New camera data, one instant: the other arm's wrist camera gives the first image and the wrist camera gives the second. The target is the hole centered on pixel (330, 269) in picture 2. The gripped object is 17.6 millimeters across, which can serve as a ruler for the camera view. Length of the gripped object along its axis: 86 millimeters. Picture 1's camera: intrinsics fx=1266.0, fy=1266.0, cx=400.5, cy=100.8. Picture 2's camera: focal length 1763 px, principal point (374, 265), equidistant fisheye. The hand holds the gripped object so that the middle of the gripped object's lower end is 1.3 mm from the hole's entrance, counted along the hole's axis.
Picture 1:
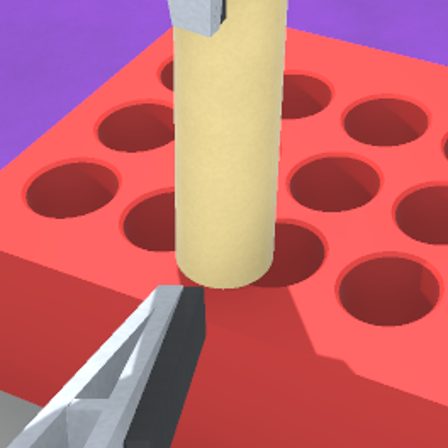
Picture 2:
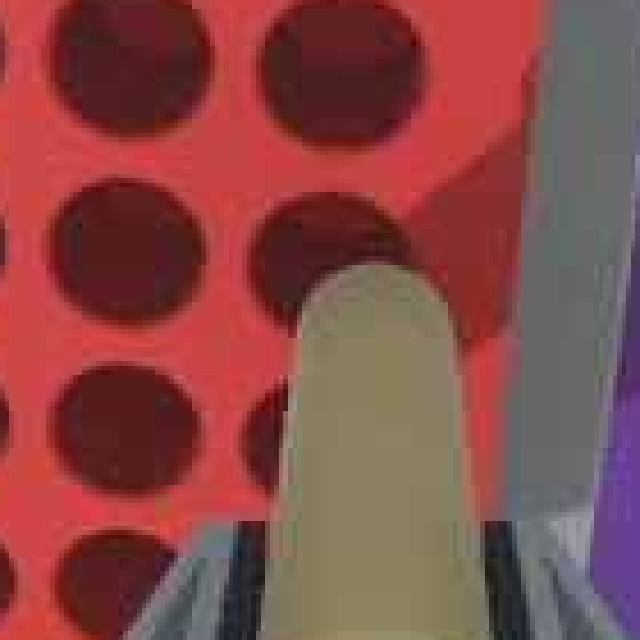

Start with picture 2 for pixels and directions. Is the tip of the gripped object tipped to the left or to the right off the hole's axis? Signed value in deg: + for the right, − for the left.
0
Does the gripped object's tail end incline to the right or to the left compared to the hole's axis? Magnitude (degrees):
0°
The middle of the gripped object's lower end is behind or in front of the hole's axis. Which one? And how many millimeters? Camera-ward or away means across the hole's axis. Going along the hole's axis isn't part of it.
behind, 7.4 mm
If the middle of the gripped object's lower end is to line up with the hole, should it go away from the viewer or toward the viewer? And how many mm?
toward, 7.4 mm
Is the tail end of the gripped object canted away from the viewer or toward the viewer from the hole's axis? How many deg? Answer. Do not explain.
toward, 7°
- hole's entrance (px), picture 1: (275, 251)
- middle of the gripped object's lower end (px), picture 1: (224, 253)
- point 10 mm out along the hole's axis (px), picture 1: (272, 209)
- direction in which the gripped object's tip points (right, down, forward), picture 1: [-0.10, 0.78, 0.61]
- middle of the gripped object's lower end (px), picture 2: (374, 337)
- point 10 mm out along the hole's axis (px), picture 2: (326, 307)
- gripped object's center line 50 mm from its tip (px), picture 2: (374, 522)
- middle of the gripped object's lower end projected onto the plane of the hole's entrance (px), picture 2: (375, 332)
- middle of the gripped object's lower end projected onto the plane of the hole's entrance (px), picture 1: (225, 258)
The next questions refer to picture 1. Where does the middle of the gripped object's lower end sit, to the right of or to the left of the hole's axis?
left
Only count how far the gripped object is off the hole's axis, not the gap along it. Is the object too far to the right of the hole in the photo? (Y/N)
N
